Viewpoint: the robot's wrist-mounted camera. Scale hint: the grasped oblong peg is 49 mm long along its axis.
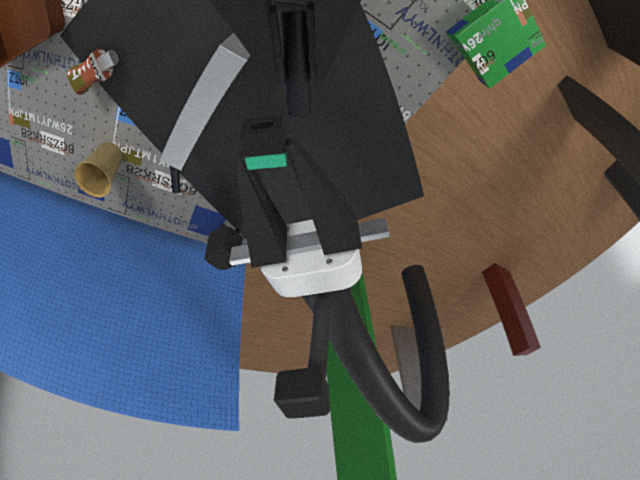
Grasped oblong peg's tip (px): (299, 114)
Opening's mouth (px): (262, 124)
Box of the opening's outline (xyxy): [250, 120, 273, 128]
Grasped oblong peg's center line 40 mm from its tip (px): (295, 31)
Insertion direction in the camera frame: [0.03, 0.63, 0.77]
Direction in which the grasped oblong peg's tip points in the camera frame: [0.01, 0.66, 0.75]
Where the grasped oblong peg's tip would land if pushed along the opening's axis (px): (301, 136)
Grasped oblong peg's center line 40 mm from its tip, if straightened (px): (292, 31)
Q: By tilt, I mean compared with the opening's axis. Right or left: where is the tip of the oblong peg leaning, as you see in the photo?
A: left
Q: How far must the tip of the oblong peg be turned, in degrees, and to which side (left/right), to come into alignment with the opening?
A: 2 degrees, right
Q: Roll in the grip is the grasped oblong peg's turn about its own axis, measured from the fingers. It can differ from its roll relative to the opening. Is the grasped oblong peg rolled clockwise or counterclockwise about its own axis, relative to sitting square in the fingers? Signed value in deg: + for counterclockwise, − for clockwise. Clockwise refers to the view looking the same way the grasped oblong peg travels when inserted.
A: -22
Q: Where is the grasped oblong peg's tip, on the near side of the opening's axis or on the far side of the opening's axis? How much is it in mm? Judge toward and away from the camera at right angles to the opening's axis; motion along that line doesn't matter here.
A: Near side, 20 mm
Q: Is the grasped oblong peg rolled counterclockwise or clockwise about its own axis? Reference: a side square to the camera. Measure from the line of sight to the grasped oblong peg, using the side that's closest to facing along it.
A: Clockwise
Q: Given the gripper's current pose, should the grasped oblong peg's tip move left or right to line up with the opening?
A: Left
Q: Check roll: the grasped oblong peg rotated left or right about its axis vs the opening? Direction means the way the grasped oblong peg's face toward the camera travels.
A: Left
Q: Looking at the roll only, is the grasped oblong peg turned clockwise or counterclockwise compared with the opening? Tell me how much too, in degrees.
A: Clockwise, 22°
